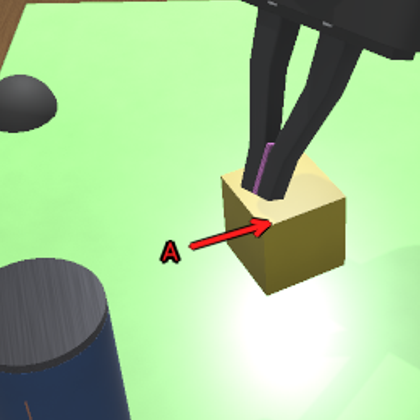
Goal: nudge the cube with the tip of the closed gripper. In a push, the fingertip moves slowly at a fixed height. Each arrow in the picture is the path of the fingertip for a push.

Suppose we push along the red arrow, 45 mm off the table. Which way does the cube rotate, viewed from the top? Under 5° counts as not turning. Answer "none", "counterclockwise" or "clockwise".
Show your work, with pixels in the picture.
The push goes from (192, 246) to (267, 223).
In the picture, it goes mostly right.
The center of mass is at (283, 220). Projected to the push's height, it's at (283, 200).
The push's line passes below the center of mass.
Pushing right, below the center of mass, turns it counterclockwise.
Answer: counterclockwise
